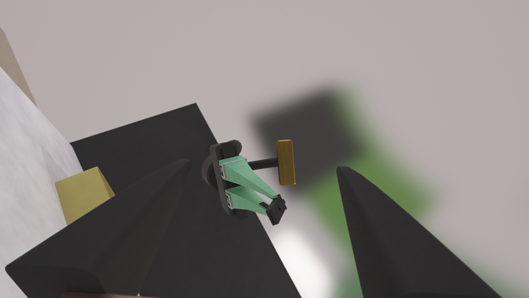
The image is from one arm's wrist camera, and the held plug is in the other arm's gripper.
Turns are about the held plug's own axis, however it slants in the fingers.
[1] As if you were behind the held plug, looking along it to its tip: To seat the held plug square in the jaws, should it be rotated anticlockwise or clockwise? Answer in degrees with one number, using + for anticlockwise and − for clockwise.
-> +16
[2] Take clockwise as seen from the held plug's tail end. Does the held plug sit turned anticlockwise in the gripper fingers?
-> no
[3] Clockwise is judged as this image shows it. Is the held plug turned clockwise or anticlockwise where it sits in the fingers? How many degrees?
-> 16° anticlockwise
